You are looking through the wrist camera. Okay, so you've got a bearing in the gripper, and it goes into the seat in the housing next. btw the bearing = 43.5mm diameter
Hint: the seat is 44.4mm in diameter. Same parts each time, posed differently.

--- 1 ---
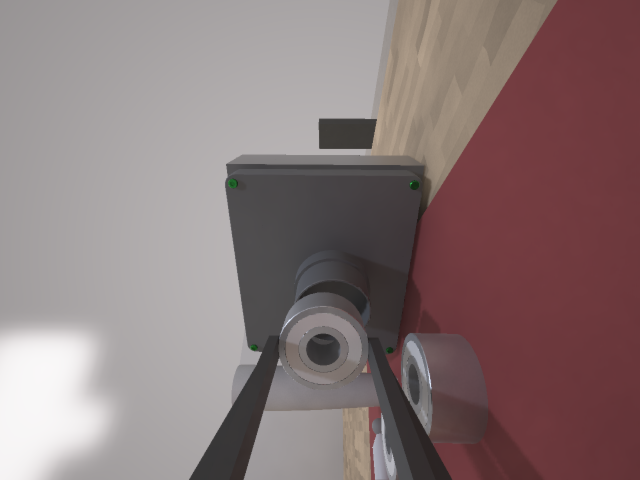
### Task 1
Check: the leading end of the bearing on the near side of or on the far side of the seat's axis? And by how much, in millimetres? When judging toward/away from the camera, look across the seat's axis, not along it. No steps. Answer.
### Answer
near side, 2 mm

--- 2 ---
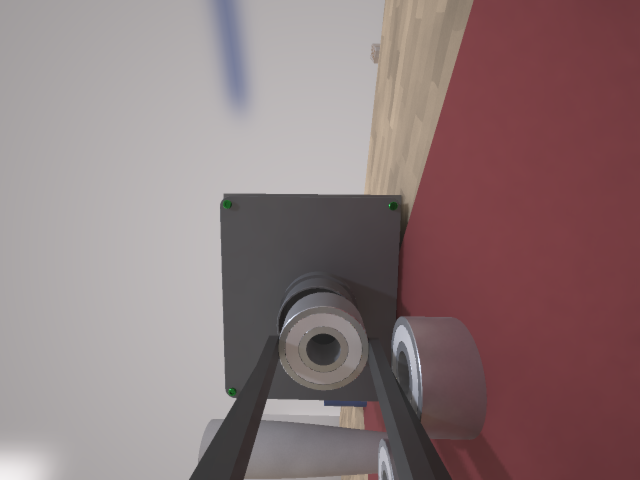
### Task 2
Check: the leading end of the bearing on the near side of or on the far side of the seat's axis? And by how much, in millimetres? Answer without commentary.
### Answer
0 mm
